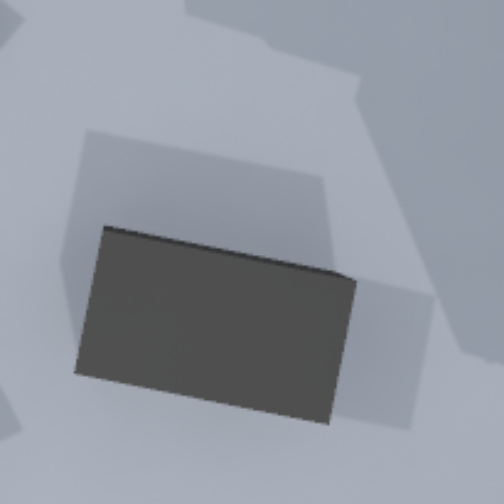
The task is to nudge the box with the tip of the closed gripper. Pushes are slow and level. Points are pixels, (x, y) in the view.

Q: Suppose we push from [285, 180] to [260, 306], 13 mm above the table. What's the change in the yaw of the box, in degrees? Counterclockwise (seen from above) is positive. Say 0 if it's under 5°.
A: -14
